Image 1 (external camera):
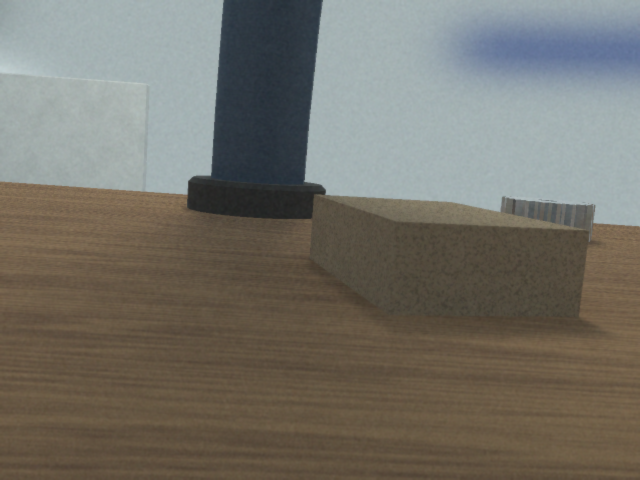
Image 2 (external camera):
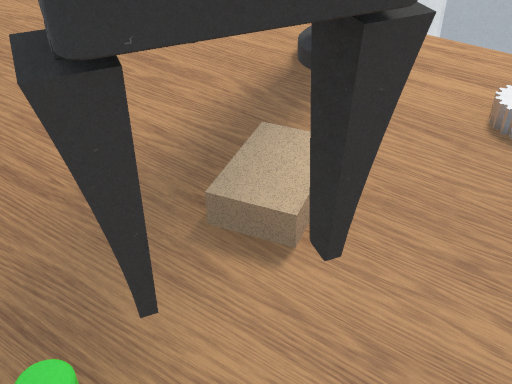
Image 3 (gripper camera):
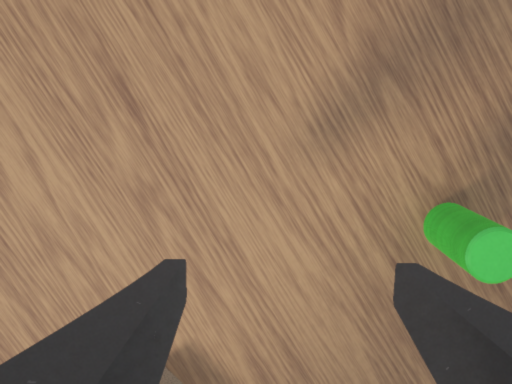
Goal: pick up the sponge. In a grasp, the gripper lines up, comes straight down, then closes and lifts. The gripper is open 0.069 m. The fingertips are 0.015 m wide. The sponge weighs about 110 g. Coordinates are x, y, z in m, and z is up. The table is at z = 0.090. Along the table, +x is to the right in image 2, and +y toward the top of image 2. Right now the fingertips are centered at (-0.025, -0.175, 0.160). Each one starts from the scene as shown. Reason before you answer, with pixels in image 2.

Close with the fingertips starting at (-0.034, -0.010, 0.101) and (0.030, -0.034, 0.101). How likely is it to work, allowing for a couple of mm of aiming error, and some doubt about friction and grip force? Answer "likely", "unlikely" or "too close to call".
Open fingertips: (234, 162) and (331, 183)
Their height above the table: 0.011 m
Way in: clear.
The fingers overlap it by 0.014 m from their tips.
Width at the pads: 0.058 m
Once gripped, the pads press on it head-on.
Weight: about 110 g
Center of mass: (277, 179), 0.010 m horizontally from the middle of where it's gripped
The pads can hold that.
Answer: likely

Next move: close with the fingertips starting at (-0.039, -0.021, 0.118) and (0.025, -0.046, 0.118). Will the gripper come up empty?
Open fingertips: (225, 151) and (327, 172)
Their height above the table: 0.028 m
Way in: clear.
Between the pads: nothing. They close 0.002 m short of it.
Answer: Yes.

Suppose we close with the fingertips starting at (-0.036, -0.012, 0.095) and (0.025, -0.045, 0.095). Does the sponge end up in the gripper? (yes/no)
Open fingertips: (232, 172) and (325, 200)
Their height above the table: 0.005 m
Way in: clear.
The fingers overlap it by 0.020 m from their tips.
Width at the pads: 0.059 m
Once gripped, the pads press on it about 5° from head-on.
Weight: about 110 g
Center of mass: (277, 179), 0.003 m horizontally from the middle of where it's gripped
The pads can hold that.
Answer: yes

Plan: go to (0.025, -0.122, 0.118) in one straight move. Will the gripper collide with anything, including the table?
Path of the gripper's tip: (239, 275) to (342, 257)
Height above the table: 0.070 m to 0.028 m
Nothing is in the way.
Answer: No.

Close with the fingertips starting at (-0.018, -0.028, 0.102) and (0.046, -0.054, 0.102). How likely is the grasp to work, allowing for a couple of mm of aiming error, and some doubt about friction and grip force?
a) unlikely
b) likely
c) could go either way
Open fingertips: (257, 177) and (359, 200)
Their height above the table: 0.012 m
Way in: a finger hits the sponge at (245, 164).
Answer: a

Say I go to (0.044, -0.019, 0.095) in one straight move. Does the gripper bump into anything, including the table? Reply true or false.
Path of the gripper's tip: (239, 275) to (349, 176)
Height above the table: 0.070 m to 0.005 m
After 0.128 m, a finger hits the sponge at (273, 209).
Answer: true
